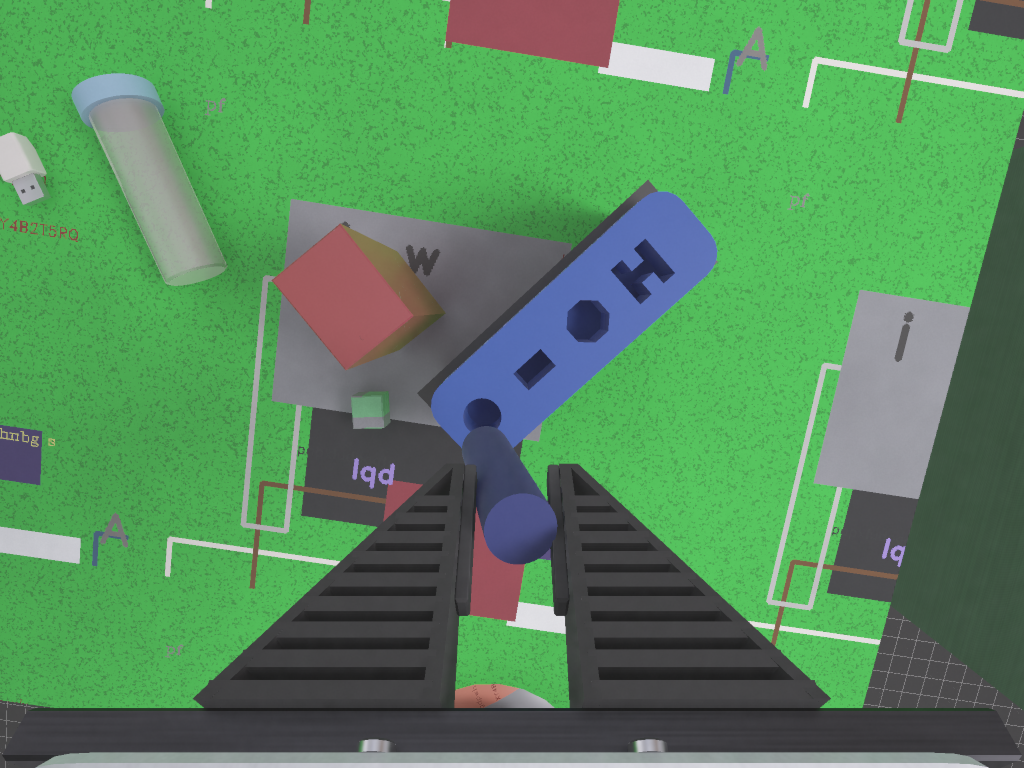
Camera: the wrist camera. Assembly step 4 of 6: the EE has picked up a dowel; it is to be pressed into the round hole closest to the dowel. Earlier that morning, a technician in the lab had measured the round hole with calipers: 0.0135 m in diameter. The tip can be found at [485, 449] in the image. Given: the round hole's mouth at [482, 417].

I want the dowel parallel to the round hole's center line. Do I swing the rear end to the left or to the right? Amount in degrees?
left, 9°
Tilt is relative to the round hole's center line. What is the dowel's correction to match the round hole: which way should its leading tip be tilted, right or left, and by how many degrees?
Right, 9 degrees
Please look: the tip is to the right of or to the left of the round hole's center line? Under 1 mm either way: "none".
right
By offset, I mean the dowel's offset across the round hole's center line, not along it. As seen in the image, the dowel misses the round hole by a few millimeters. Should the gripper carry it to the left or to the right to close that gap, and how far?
To the left, 3.3 mm
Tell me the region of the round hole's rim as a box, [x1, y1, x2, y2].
[463, 398, 501, 435]
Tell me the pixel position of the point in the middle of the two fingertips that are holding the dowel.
[511, 472]
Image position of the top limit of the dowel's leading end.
[485, 426]
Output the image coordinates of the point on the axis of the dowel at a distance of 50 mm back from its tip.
[516, 519]
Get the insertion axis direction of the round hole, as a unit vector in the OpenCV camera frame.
[0.00, -0.14, 0.99]
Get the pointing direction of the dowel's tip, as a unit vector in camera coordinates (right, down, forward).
[-0.16, -0.14, 0.98]
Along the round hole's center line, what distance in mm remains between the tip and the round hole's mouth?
Unclear when looking along the axis: probably 31 to 51 mm. A side view would settle it.
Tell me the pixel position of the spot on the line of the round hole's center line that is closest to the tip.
[473, 448]
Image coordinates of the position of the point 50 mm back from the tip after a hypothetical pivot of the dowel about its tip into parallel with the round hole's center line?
[472, 520]
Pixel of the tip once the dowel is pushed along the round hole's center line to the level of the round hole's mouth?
[491, 417]
